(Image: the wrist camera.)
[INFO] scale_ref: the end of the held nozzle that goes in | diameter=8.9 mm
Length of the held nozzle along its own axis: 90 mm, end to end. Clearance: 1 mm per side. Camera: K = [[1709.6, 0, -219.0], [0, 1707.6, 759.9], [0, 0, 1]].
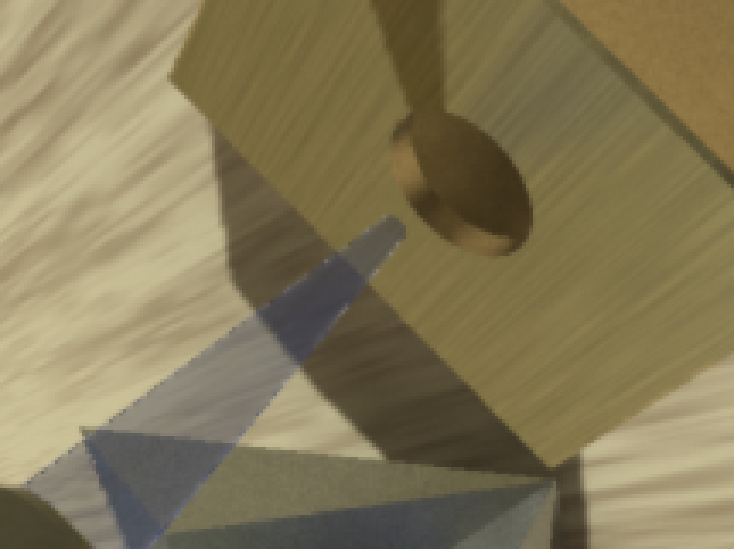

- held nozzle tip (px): (395, 226)
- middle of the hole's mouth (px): (459, 184)
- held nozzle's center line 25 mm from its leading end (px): (114, 493)
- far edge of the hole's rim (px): (421, 218)
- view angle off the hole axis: 57°
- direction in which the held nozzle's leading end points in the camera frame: [0.72, -0.69, 0.06]
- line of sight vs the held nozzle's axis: 61°
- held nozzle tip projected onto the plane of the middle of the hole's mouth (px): (440, 186)

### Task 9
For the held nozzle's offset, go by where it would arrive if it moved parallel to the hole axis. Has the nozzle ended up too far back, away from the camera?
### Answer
Yes

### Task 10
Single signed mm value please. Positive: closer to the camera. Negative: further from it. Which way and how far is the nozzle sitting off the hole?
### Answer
-2

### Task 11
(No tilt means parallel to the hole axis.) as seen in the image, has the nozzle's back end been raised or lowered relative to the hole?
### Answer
it's been lowered.

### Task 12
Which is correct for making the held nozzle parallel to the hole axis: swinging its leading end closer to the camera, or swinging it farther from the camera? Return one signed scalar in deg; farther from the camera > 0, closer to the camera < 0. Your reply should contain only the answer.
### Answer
+2
